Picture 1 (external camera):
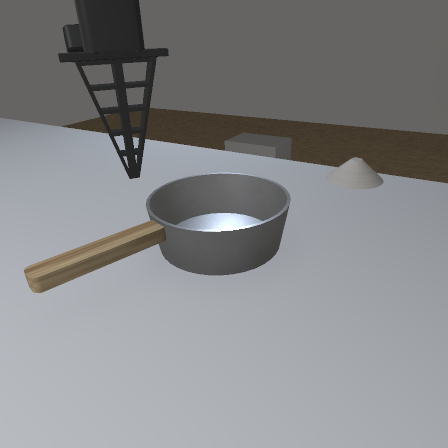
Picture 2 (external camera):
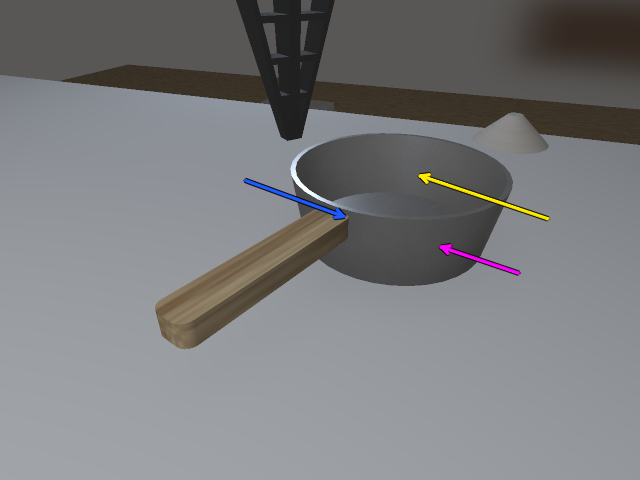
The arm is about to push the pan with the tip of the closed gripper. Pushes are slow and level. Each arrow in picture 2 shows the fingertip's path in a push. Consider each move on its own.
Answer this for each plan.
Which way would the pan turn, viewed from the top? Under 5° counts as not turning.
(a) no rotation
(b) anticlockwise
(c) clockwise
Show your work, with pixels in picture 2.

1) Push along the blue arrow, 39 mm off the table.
Center of mass: (388, 214)
Path: (245, 180) to (343, 216)
Looking along the push, its line passes 52 mm right of the center of mass.
Pushing on the right turns it counterclockwise.
Answer: b

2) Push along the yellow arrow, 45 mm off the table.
Center of mass: (388, 214)
Path: (547, 218) to (420, 175)
Looking along the push, its line passes 24 mm right of the center of mass.
Pushing on the right turns it counterclockwise.
Answer: b
